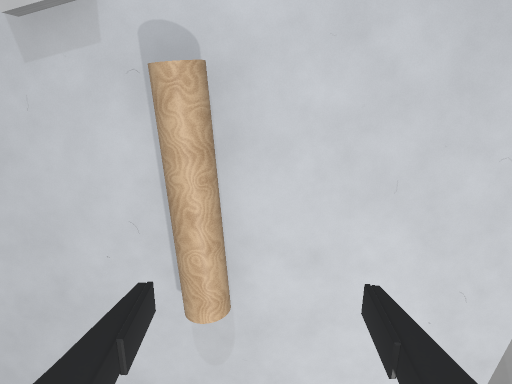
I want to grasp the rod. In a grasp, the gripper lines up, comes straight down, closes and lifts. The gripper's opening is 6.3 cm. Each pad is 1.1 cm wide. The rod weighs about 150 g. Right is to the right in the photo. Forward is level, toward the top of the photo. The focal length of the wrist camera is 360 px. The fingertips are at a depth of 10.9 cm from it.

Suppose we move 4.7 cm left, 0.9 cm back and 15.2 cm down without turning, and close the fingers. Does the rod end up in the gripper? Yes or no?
No

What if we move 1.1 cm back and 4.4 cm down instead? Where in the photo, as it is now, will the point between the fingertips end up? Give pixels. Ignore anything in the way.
(258, 259)

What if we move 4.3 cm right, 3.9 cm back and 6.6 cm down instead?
(343, 287)
